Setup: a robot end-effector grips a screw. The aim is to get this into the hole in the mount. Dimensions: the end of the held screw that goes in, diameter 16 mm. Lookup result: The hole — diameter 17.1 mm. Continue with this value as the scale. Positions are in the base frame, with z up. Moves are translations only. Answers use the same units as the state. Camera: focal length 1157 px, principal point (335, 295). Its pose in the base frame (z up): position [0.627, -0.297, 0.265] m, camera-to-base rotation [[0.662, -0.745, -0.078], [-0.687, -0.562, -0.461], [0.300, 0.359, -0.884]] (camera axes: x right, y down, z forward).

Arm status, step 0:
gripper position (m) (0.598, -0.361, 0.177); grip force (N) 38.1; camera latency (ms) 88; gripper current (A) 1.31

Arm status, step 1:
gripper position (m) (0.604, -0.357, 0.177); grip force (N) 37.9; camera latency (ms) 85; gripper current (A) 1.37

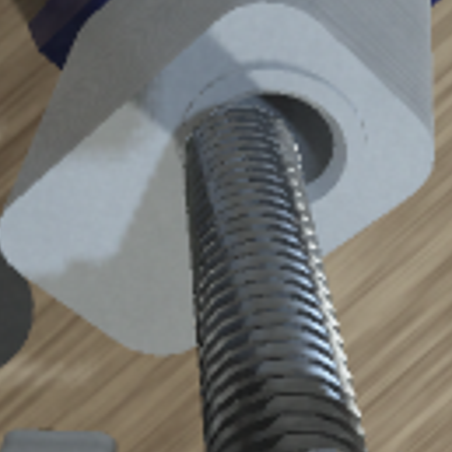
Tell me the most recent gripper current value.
1.37 A

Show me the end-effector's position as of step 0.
(0.598, -0.361, 0.177)

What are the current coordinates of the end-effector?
(0.604, -0.357, 0.177)

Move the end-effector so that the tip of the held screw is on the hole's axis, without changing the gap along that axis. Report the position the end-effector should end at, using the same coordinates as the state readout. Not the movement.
(0.605, -0.362, 0.177)

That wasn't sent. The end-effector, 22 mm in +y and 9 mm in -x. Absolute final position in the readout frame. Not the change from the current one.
(0.595, -0.335, 0.177)
